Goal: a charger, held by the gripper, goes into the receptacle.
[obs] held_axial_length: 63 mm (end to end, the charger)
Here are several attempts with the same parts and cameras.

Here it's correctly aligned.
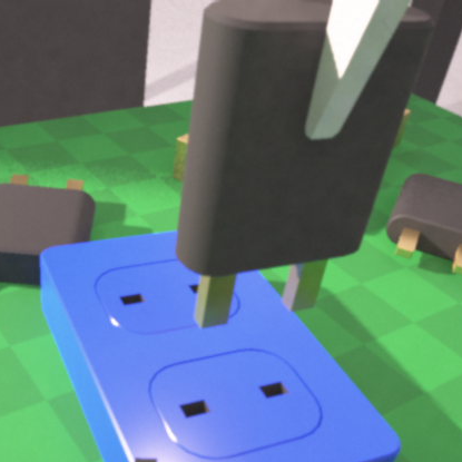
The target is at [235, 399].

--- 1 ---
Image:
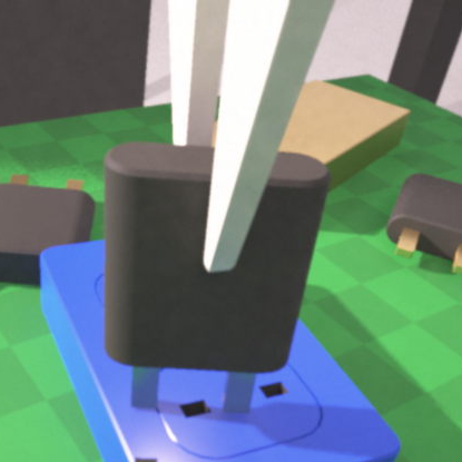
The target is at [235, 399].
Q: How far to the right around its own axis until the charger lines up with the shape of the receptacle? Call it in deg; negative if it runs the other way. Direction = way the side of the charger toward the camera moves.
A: 23
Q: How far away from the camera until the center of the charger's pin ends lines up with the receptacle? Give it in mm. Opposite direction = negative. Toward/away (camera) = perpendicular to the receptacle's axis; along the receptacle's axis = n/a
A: 6.2
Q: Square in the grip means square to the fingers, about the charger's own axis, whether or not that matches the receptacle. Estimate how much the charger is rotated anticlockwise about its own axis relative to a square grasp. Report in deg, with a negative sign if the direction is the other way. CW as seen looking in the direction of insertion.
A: -17
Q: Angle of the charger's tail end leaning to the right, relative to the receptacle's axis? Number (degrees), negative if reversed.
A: -2
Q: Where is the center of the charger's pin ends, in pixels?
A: [189, 406]
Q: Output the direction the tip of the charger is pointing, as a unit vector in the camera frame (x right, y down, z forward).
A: [-0.07, 0.79, 0.61]
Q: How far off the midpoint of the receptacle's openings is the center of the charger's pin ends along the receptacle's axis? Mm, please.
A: 0.6 mm

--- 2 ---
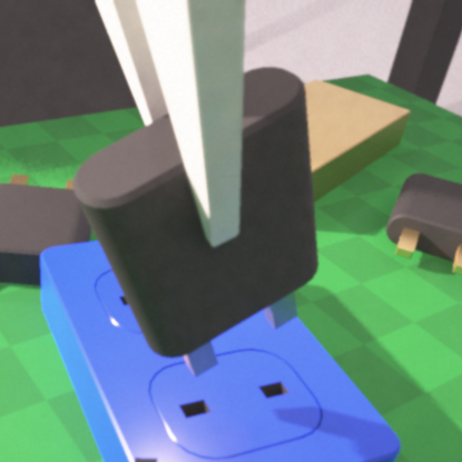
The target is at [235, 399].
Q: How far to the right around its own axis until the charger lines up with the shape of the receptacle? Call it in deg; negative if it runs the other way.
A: -5
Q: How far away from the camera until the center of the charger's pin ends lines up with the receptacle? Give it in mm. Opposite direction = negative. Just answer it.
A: -3.3
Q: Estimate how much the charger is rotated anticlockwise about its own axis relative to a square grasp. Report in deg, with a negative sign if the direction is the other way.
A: 5
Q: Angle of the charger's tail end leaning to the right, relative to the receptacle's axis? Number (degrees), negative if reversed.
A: -15
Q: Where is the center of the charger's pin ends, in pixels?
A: [243, 342]
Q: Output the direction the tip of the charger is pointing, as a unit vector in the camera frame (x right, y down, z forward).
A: [0.22, 0.57, 0.79]
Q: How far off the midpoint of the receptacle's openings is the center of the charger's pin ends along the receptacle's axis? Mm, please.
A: 15.5 mm

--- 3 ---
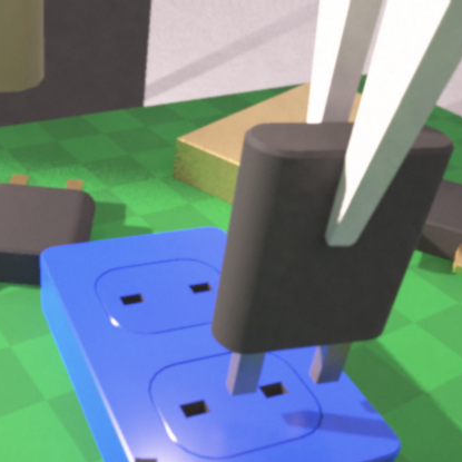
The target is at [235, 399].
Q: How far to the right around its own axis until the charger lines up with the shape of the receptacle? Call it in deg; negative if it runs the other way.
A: 6
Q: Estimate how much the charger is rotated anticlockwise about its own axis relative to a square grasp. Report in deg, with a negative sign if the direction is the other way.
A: 9
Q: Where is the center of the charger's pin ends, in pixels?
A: [282, 384]
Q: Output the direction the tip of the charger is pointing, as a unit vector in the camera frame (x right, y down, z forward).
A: [-0.10, 0.78, 0.61]
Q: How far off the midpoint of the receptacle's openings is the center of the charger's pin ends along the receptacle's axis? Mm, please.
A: 6.5 mm

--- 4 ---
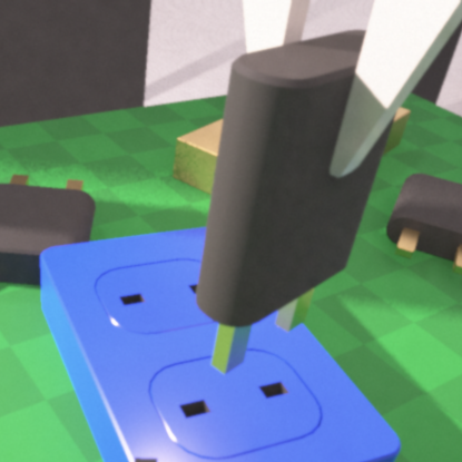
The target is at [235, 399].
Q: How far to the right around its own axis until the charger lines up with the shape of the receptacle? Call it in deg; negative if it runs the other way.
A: -22
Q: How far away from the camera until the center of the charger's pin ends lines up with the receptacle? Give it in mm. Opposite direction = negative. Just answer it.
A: 3.5
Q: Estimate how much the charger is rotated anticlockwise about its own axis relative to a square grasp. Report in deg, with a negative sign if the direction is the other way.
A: -1
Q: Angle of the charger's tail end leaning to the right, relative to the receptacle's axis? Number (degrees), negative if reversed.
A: 0
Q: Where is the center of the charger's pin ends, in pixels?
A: [259, 344]
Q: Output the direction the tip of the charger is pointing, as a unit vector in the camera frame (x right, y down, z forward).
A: [-0.10, 0.77, 0.62]
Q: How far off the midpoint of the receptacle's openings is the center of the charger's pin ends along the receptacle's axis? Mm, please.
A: 21.8 mm

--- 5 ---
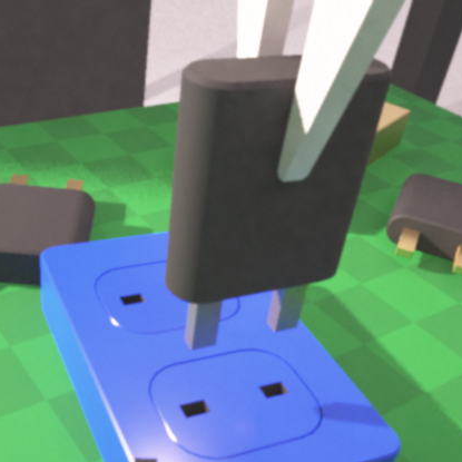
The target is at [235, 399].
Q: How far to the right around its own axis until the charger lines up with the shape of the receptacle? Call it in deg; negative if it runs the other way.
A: 0
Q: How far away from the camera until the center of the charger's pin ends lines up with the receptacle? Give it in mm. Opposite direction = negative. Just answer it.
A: -5.5
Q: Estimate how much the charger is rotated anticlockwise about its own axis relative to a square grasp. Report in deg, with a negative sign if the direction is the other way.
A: 0
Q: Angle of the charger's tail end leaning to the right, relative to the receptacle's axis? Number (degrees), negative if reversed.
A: -1
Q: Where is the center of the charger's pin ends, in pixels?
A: [241, 335]
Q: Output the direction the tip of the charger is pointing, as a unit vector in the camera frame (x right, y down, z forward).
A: [-0.08, 0.78, 0.62]
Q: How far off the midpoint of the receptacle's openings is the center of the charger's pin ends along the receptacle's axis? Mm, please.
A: 15.8 mm

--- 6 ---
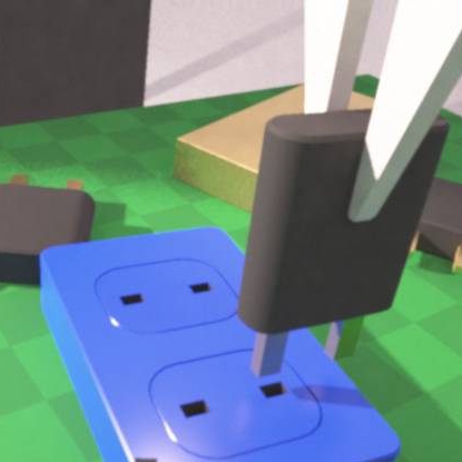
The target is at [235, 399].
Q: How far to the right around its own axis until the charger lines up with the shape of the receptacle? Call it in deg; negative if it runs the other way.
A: 0
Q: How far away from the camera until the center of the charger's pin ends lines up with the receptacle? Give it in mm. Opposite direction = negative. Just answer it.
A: -14.0
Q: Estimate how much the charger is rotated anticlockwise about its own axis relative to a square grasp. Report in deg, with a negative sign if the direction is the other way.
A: 0
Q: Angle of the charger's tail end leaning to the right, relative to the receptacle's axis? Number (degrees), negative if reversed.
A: -2
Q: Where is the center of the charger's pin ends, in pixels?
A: [302, 363]
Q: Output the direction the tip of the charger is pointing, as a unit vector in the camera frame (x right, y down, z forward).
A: [-0.07, 0.81, 0.58]
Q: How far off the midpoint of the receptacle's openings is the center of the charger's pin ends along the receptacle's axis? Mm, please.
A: 4.9 mm
